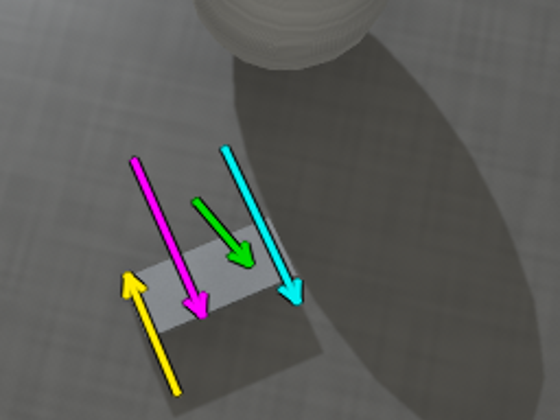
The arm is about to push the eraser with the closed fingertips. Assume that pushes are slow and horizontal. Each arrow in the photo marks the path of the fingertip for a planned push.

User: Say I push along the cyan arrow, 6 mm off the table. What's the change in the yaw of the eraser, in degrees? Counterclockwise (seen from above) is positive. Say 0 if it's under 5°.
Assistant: -58
